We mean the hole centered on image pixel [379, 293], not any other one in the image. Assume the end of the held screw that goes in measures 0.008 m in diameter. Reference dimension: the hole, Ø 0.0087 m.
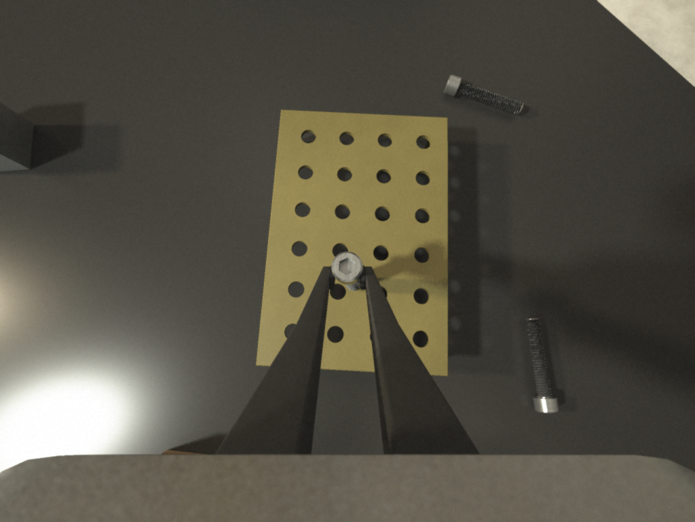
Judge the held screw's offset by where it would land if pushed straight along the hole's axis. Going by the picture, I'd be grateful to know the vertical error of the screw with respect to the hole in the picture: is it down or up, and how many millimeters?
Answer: Up, 5.4 mm

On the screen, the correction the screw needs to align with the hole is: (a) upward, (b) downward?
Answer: (b) downward

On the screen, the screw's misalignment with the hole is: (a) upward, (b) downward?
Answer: (a) upward

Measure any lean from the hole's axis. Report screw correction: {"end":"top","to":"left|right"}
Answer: {"end":"top","to":"right"}

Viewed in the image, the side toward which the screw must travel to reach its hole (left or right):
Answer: Right

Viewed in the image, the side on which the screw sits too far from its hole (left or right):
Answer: Left

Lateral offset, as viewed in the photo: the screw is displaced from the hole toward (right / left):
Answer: Left
